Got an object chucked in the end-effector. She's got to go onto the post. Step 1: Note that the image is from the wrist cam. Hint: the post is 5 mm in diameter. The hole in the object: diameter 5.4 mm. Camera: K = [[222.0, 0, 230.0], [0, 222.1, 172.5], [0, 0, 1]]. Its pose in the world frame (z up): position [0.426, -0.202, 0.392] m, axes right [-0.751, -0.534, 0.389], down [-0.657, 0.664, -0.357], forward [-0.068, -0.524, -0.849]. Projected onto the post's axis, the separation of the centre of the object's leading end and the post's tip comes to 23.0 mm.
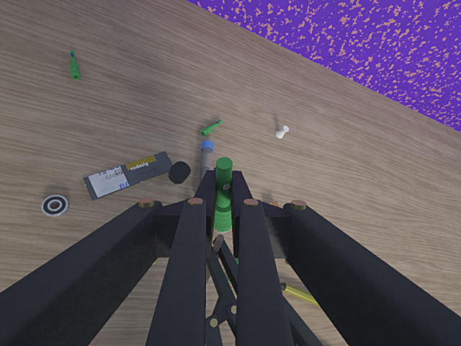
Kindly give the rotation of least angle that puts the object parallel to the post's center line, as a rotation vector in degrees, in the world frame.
[2, -9, -2]

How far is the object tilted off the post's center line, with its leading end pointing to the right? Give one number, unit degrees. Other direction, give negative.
9

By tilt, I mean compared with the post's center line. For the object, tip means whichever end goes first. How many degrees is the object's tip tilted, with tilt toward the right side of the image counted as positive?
9°

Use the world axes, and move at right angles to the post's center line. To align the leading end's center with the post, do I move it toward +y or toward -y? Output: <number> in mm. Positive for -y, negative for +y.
1.1

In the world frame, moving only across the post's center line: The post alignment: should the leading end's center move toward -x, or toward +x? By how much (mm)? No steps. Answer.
1.9 mm -x

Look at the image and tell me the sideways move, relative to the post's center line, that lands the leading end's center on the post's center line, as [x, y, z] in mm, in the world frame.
[-1.9, -1.1, 0.5]
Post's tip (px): [220, 237]
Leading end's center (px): [222, 222]
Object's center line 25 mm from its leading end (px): [223, 199]
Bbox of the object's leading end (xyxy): [212, 213, 233, 232]
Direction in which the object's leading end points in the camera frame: [-0.04, 0.66, 0.75]
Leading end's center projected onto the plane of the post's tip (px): [217, 237]
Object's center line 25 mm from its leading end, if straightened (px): [230, 201]
